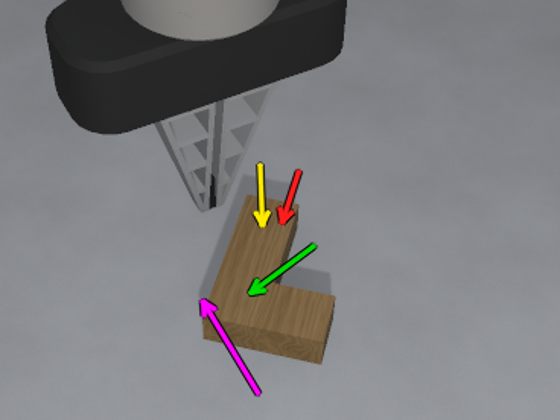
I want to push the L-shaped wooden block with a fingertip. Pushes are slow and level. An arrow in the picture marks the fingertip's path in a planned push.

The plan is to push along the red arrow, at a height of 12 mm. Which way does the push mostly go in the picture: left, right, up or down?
down

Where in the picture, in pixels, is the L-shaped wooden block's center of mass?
(264, 283)

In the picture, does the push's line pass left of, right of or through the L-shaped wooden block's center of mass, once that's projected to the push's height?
Through it

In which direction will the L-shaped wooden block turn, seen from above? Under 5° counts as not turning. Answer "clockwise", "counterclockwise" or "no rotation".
no rotation
